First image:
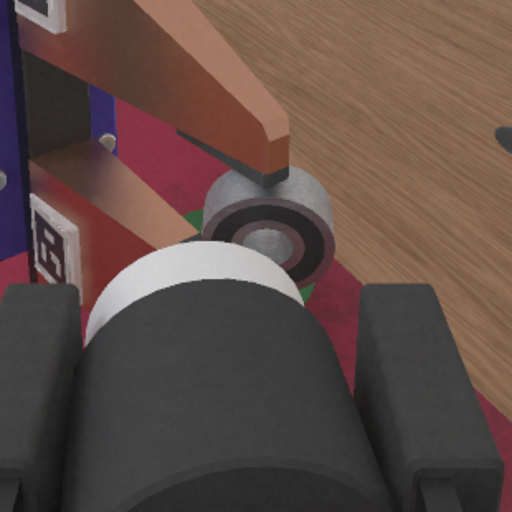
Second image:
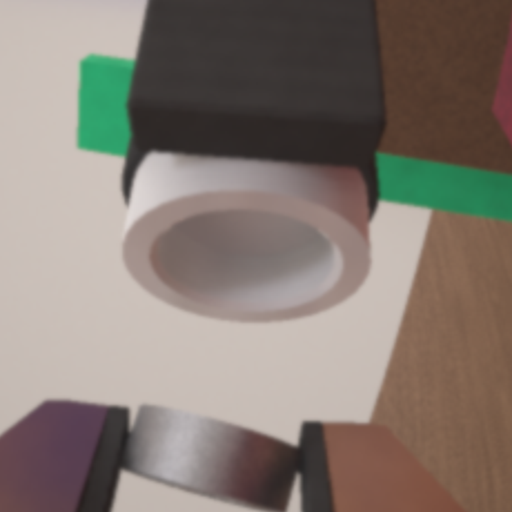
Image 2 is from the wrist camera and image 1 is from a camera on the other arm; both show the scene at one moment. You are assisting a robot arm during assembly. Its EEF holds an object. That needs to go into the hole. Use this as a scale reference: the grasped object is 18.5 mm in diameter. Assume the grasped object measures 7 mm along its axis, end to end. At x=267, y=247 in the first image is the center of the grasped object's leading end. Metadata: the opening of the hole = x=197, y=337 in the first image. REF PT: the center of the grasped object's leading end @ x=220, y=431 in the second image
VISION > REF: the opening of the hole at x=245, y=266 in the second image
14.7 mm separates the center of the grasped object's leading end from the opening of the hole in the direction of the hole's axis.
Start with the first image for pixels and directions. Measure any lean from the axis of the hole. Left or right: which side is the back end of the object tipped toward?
Right
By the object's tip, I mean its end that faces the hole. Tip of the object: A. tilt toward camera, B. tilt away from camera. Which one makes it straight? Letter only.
A
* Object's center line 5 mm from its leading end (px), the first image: x=267, y=221
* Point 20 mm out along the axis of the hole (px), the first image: x=182, y=238
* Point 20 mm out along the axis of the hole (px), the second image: x=232, y=450
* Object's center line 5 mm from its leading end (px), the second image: x=207, y=474
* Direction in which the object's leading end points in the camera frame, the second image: [0.28, -0.82, 0.50]
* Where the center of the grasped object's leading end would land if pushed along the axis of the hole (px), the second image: x=230, y=314
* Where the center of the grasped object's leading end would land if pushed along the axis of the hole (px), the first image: x=290, y=320
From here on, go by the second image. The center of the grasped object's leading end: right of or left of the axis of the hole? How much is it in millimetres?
Left, 1 mm
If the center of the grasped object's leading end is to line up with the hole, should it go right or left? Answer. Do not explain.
Right
